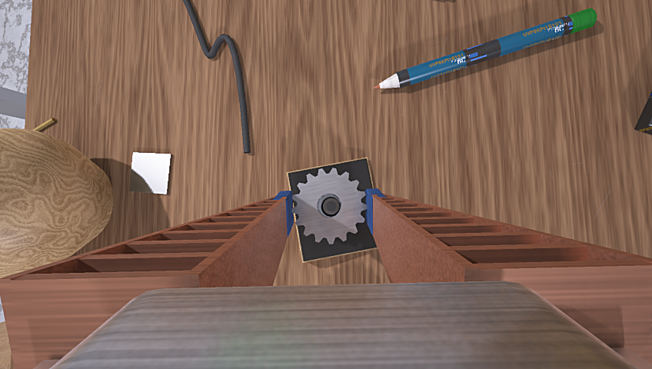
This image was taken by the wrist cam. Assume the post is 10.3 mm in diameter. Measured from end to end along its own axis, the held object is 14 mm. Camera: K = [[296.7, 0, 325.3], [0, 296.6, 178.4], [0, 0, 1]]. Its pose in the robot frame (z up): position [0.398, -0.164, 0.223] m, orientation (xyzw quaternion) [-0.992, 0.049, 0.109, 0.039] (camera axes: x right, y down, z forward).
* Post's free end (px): [331, 206]
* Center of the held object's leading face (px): [329, 205]
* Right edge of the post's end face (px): [336, 206]
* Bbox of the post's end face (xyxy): [326, 201, 336, 211]
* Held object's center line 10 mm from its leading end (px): [329, 205]
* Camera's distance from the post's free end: 18.4 cm

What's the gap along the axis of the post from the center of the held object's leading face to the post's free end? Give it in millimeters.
Unclear when looking along the axis: probably 0 to 10 mm. A look from the side would settle it.
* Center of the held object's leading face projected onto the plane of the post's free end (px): [329, 206]
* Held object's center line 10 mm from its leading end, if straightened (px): [329, 205]

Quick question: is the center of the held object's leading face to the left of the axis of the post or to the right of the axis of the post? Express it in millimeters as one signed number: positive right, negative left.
-1.2

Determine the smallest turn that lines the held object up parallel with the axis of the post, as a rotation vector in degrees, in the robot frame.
[0, 0, 0]

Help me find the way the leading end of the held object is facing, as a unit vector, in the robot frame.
[-0.21, -0.02, -0.98]

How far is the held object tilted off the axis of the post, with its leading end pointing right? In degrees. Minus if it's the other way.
0

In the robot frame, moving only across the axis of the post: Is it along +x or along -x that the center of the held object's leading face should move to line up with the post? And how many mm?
1.2 mm +x

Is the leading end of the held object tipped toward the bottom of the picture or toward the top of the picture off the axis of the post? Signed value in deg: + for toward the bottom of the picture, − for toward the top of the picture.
0

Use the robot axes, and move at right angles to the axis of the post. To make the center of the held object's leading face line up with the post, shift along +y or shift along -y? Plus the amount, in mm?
0.2 mm -y
